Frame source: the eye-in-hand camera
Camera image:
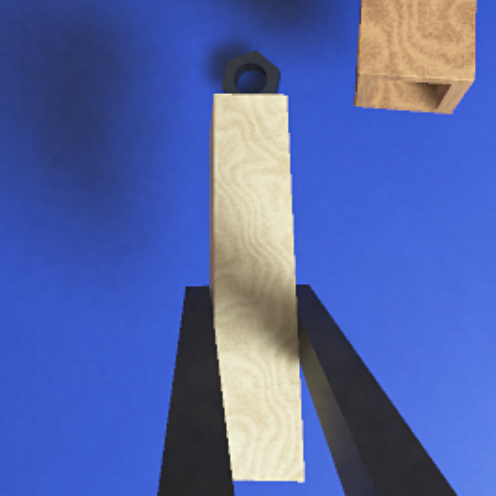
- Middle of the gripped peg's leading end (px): [245, 113]
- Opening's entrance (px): [407, 95]
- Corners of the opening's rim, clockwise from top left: [375, 79], [451, 84], [436, 109], [370, 104]
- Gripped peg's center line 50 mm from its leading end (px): [249, 312]
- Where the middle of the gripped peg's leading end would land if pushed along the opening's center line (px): [250, 71]
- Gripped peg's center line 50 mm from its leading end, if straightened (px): [225, 311]

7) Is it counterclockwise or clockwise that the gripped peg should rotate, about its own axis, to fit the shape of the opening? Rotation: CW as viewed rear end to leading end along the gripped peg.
Counterclockwise

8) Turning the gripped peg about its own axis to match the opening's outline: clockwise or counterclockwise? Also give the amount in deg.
Counterclockwise, 10.6 deg

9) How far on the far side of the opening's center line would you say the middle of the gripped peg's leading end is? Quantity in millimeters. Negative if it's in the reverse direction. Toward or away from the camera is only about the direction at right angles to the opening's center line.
-12

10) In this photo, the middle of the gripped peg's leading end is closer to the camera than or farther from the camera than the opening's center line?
Closer

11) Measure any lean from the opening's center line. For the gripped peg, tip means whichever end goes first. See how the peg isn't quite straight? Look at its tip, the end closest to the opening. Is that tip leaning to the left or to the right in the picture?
Left

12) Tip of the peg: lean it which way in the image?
Right

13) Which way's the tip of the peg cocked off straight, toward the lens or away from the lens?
Away

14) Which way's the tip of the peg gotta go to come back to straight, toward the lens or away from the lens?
Toward
